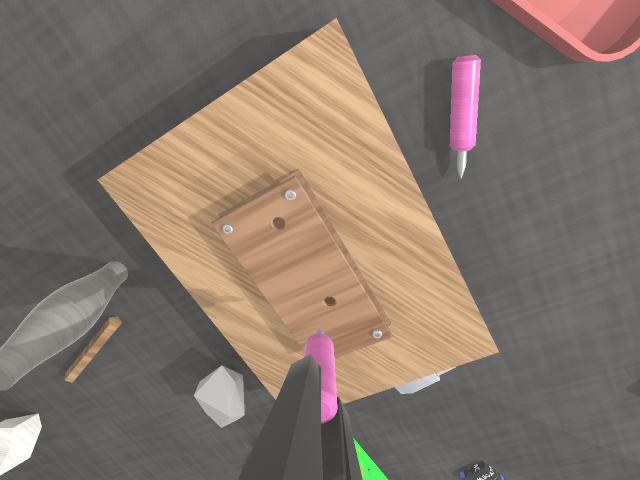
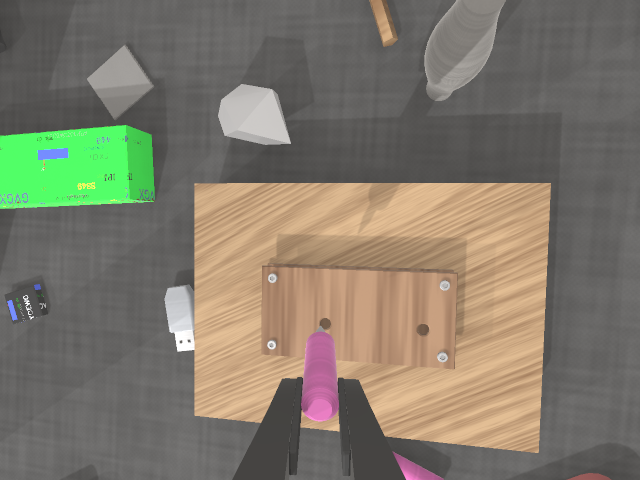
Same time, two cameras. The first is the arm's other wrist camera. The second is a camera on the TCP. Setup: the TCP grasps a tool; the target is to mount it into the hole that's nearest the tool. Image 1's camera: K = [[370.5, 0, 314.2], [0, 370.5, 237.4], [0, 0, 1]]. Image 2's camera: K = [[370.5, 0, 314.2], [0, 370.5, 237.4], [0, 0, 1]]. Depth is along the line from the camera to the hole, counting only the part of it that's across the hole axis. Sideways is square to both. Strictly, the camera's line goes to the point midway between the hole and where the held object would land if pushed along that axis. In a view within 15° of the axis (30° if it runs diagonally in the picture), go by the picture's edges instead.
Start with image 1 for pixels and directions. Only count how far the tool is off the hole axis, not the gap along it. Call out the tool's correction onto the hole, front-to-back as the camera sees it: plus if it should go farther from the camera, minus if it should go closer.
-2 mm

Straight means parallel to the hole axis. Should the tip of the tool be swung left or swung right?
It should be swung right.

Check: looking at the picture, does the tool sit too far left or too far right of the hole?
Too far left

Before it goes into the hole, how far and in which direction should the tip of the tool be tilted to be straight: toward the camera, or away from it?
13° toward the camera
